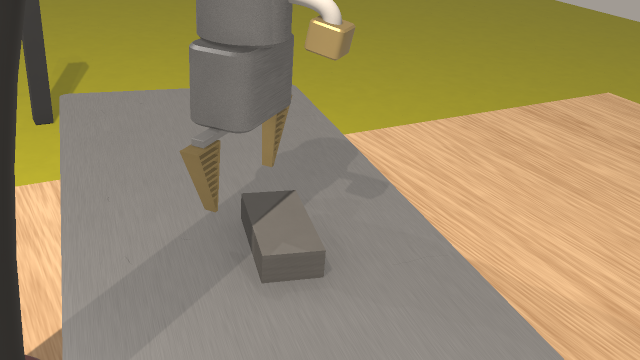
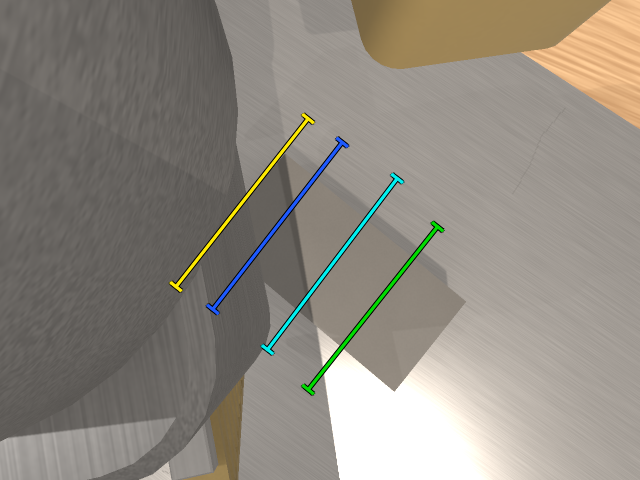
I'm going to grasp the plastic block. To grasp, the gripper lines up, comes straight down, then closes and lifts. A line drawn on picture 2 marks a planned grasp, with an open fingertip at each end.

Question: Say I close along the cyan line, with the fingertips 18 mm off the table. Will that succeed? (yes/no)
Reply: yes
